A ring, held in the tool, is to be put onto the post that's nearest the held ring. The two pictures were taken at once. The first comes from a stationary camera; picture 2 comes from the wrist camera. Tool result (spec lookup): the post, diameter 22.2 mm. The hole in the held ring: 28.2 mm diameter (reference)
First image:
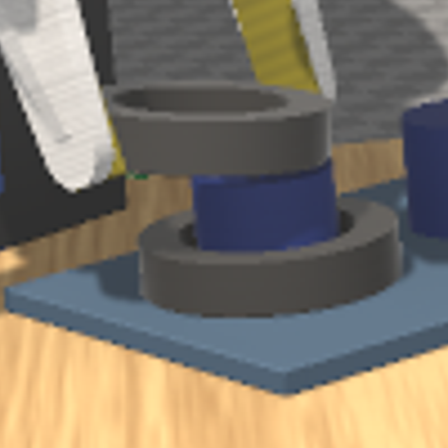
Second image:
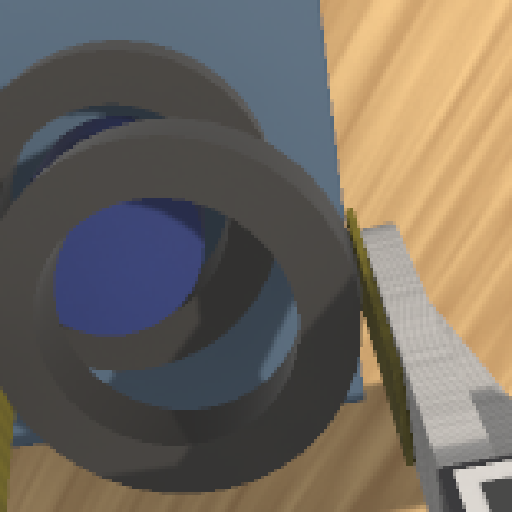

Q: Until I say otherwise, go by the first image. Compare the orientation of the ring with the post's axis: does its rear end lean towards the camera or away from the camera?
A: Away
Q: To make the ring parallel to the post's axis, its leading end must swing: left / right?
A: Right
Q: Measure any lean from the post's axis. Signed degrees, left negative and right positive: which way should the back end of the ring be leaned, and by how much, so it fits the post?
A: -6.2°
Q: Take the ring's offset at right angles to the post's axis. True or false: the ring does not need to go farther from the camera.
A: True
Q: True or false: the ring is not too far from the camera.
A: False
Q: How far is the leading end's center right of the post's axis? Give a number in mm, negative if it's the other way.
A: -9.5
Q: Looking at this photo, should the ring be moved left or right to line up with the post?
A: It should be moved right.
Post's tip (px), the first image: (261, 167)
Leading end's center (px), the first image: (198, 154)
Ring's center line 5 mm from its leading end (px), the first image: (199, 122)
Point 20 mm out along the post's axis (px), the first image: (250, 41)
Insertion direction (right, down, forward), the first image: [0.11, 0.96, 0.26]
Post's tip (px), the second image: (105, 245)
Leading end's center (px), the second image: (175, 298)
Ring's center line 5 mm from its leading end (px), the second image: (168, 315)
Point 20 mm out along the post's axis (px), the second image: (86, 311)
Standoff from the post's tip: 2.6 mm
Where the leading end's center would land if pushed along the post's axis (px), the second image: (176, 290)
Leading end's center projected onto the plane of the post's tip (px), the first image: (200, 171)
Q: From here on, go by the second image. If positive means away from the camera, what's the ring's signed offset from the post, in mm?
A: +3.8 mm
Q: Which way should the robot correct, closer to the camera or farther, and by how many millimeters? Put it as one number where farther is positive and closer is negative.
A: -3.8 mm
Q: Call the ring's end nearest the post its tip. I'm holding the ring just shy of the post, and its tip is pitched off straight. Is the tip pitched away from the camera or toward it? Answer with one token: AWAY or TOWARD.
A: TOWARD
